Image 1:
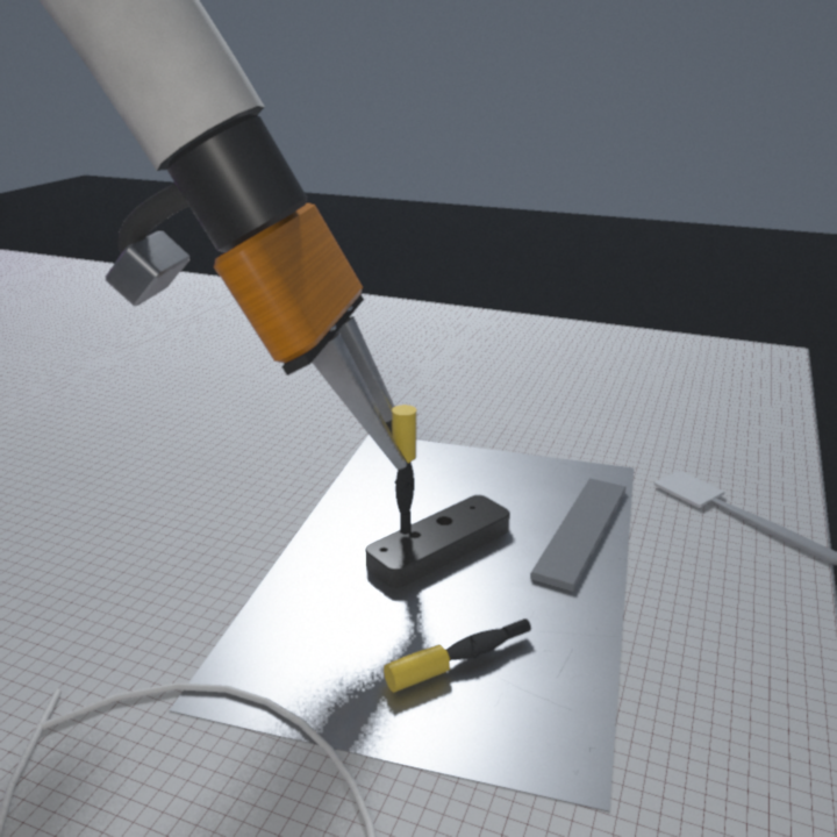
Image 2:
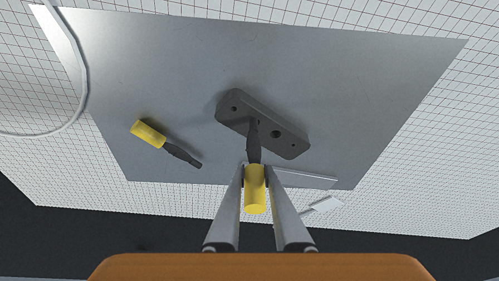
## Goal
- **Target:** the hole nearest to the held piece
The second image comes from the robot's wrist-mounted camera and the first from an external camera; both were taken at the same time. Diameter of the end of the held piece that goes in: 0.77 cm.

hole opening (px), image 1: [414, 534]
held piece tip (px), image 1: [405, 531]
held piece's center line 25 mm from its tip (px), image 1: [405, 497]
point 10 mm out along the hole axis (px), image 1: [414, 521]
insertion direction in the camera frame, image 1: [0.00, 0.90, 0.44]
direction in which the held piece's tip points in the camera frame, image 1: [0.00, 0.90, 0.44]
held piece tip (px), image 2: [253, 120]
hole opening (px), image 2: [255, 122]
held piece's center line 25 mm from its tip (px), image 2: [253, 140]
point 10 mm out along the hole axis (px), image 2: [256, 129]
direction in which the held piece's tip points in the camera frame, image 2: [0.00, -0.73, 0.68]
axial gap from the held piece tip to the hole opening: 3.5 mm
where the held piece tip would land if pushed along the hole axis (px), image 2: [253, 117]
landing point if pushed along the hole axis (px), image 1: [405, 536]
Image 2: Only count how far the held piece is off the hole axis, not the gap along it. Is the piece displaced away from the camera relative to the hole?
No
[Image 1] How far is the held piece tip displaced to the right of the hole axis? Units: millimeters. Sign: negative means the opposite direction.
-6.0
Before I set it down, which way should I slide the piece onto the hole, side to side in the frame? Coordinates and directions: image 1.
Right
